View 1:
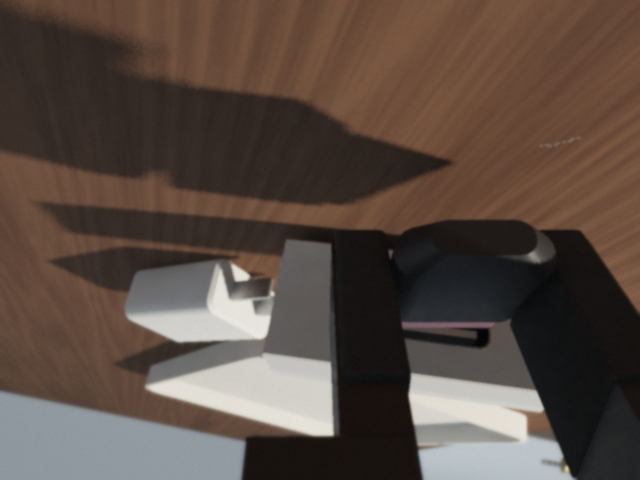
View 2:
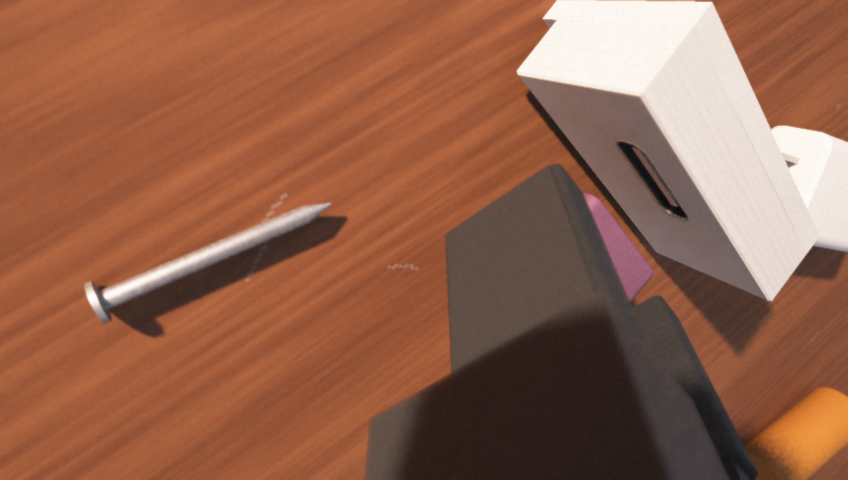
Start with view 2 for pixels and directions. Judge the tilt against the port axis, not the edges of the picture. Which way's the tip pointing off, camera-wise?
Away from the camera.
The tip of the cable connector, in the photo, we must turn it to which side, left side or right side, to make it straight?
left
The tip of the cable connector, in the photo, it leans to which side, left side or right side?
right
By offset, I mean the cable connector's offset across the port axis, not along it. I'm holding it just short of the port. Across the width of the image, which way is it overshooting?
To the right.
